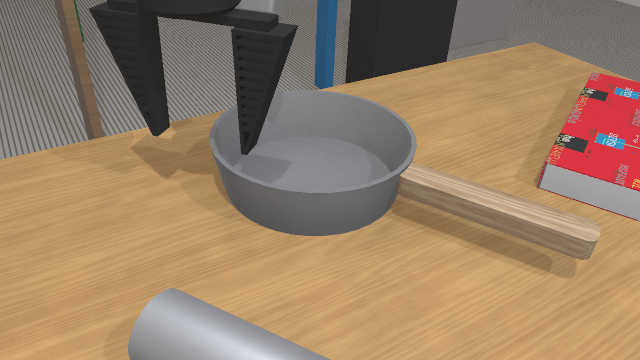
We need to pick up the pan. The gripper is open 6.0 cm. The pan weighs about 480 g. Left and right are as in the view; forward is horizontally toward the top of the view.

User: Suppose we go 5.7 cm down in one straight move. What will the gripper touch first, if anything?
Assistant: The pan
